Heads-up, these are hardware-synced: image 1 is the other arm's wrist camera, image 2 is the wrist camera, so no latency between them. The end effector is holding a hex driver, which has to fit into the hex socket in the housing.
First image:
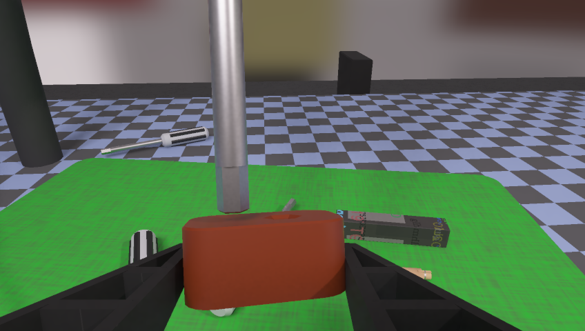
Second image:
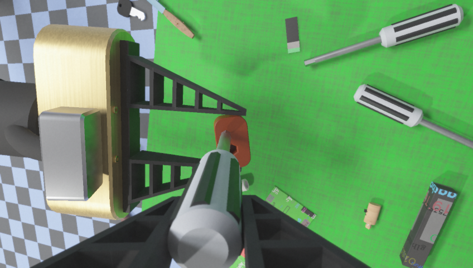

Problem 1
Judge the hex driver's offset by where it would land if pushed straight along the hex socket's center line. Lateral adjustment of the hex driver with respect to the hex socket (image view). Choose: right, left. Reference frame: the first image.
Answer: Right
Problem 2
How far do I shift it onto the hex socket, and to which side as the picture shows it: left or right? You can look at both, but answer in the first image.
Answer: 11.0 mm to the right
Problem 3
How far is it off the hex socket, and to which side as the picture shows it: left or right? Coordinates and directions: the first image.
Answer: 11.0 mm to the left
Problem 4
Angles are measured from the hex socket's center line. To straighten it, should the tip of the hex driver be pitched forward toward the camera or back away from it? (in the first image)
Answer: The tip should be pitched forward toward the camera.
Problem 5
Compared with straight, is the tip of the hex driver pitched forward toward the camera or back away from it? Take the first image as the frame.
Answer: The tip is pitched back away from the camera.
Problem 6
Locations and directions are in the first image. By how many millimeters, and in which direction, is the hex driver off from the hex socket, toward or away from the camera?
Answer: 3.9 mm toward the camera
